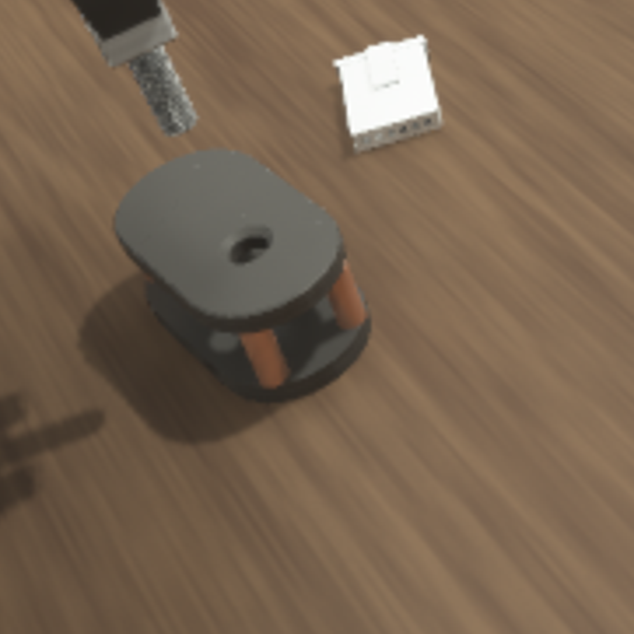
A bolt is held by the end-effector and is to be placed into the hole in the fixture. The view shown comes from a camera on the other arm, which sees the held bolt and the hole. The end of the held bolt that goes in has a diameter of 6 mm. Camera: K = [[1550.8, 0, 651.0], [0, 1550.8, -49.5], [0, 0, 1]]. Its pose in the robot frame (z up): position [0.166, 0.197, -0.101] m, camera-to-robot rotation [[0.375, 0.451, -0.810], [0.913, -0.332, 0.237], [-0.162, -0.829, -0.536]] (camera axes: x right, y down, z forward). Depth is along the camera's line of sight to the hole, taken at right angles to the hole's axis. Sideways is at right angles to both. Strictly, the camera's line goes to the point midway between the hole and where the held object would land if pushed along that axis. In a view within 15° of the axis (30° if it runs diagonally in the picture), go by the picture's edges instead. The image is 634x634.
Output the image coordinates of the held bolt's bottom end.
(180, 126)
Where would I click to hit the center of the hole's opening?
(246, 244)
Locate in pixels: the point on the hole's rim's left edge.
(226, 253)
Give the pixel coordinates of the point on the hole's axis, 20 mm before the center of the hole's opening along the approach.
(208, 154)
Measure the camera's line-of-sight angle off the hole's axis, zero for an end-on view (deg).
52 degrees
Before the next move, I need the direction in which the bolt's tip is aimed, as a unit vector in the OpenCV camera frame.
[0.26, 0.86, 0.44]
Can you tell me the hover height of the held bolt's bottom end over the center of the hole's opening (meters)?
0.0267 m
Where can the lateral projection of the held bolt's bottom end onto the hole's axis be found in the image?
(195, 122)
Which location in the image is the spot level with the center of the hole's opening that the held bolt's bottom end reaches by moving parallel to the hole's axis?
(232, 248)
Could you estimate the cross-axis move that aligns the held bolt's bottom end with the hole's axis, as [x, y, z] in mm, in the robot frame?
[0.5, 2.3, 0.0]
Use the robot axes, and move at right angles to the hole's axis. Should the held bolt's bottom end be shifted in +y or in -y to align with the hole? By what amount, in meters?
+y, 0.0023 m
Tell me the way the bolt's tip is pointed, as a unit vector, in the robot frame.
[0.13, 0.06, -0.99]
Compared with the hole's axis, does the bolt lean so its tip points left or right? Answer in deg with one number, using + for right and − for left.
+3
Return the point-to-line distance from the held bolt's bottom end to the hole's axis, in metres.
0.0024 m
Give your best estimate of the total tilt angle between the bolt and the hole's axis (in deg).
8 degrees
